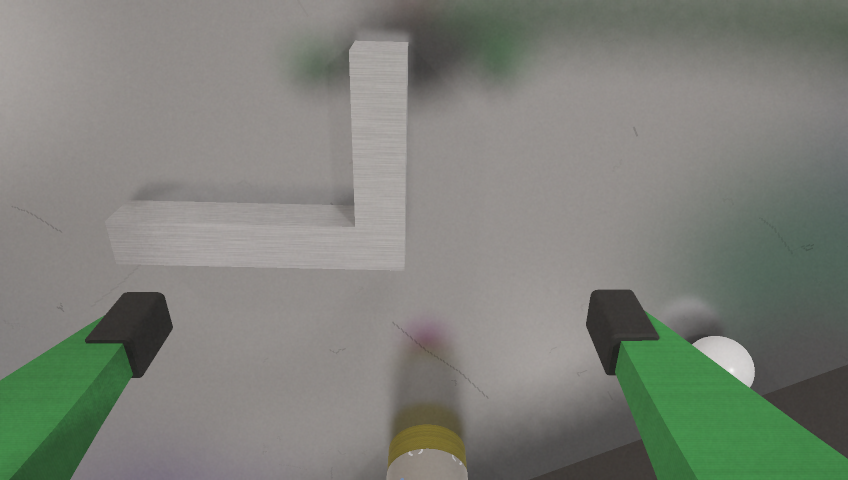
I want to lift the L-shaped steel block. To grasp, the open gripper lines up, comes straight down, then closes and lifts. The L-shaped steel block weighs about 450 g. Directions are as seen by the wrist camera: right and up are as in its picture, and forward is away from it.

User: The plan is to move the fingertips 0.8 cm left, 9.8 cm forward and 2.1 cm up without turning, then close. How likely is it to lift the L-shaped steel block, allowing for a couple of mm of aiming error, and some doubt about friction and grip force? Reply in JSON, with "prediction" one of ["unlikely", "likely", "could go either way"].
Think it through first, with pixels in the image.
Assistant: Open fingertips: [264, 224] and [494, 223]
Their height above the table: 0.7 cm
Way in: a finger hits the L-shaped steel block at [252, 226].
Answer: {"prediction": "unlikely"}

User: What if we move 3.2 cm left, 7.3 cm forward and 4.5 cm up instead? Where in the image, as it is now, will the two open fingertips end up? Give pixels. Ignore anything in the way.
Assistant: [172, 152] and [432, 150]

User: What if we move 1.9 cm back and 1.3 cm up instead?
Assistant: [122, 251] and [617, 248]

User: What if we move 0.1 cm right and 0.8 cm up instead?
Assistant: [173, 272] and [590, 270]
